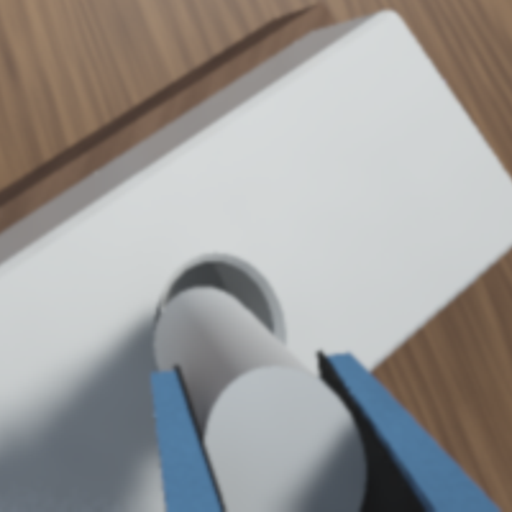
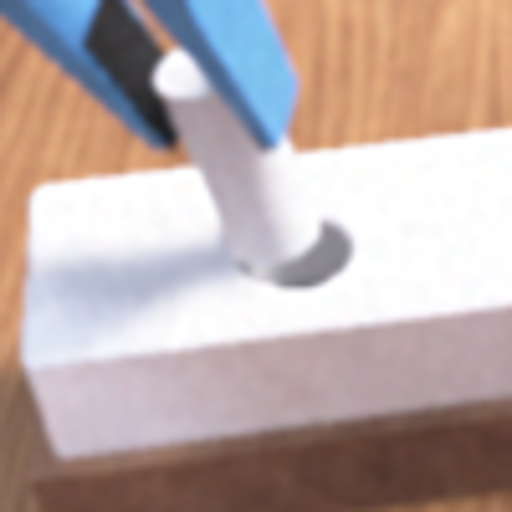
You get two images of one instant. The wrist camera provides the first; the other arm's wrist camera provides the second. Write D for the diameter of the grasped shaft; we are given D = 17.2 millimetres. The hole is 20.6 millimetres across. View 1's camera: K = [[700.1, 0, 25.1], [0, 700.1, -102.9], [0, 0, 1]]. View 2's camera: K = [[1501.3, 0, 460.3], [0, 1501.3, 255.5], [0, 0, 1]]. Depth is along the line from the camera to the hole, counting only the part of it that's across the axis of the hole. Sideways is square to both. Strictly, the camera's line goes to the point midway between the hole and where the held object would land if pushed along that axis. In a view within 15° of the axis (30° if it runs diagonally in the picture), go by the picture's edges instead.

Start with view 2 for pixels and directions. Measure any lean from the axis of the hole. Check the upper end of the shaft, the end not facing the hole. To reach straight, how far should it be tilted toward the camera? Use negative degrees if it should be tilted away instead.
4.4°
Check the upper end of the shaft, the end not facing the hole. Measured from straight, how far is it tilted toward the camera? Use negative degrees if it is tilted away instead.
-4.4°
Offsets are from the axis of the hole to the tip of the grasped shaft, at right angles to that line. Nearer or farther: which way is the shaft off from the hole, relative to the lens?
Farther
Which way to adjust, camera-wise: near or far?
Near.
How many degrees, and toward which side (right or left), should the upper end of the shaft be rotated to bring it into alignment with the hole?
10.7° to the right
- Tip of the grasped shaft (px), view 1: [207, 346]
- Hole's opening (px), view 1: [221, 330]
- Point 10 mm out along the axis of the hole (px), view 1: [248, 345]
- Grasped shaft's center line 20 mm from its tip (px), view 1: [238, 392]
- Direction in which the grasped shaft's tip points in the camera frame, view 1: [0.04, 0.31, 0.95]
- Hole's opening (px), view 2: [299, 248]
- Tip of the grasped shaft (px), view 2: [274, 235]
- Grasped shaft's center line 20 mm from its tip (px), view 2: [240, 153]
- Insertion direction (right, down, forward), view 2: [0.02, 0.71, 0.70]
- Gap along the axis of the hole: 0.35 cm
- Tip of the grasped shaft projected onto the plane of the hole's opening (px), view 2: [276, 248]
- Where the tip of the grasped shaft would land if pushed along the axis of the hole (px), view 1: [198, 341]
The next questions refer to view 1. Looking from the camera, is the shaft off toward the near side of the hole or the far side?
Near side
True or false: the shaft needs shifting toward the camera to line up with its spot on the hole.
False
